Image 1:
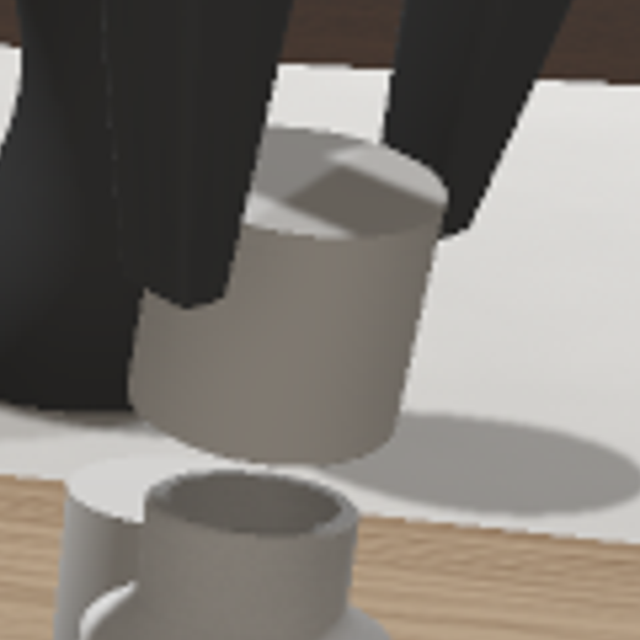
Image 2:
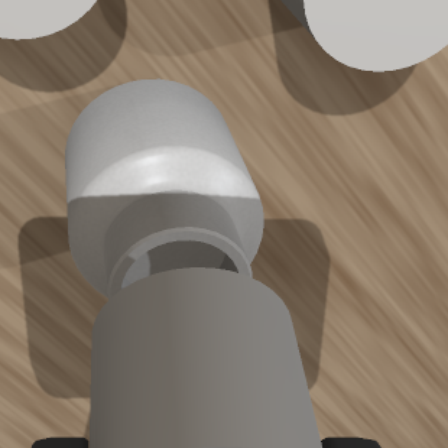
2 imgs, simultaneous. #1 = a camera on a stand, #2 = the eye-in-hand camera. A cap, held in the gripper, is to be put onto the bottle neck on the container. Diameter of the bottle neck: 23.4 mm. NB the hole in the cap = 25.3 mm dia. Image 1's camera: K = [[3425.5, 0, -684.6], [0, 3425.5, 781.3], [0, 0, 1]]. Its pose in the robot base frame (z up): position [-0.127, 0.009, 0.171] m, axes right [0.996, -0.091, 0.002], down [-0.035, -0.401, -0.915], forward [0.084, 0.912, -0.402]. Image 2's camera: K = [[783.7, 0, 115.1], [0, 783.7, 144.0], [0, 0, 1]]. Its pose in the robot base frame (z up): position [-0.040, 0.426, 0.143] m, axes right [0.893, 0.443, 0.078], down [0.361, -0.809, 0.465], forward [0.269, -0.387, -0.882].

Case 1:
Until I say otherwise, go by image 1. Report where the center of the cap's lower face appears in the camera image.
(260, 405)

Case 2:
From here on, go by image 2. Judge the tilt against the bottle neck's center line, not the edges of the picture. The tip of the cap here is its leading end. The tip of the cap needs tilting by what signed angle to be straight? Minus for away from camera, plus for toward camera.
-7.9°

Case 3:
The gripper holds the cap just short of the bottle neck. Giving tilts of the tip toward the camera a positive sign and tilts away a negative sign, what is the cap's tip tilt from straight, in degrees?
+7.9°

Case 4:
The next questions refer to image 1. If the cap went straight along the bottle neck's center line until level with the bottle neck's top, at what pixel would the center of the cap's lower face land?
(249, 501)

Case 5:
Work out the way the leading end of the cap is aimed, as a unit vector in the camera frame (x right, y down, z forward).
[-0.02, 0.83, 0.55]

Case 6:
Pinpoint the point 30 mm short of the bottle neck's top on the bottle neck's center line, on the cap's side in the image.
(283, 240)

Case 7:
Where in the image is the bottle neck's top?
(252, 501)

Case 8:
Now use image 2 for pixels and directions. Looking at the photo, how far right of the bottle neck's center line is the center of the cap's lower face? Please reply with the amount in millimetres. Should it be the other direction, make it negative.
-0.1

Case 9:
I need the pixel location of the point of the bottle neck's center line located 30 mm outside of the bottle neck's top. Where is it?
(217, 440)

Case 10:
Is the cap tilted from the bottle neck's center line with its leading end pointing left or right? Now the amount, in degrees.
5.9 degrees right

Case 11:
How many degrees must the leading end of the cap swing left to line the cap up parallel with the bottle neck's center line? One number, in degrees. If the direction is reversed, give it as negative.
5.9

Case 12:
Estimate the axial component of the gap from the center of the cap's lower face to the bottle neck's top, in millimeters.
11.2

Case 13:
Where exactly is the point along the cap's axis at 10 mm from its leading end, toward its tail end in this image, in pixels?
(197, 394)

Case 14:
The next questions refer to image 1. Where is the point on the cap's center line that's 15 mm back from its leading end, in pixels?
(285, 282)

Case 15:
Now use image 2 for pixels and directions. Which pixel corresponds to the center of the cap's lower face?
(191, 336)

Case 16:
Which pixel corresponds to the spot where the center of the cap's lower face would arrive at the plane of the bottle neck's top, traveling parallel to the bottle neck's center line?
(179, 288)

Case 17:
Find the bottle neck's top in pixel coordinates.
(180, 290)
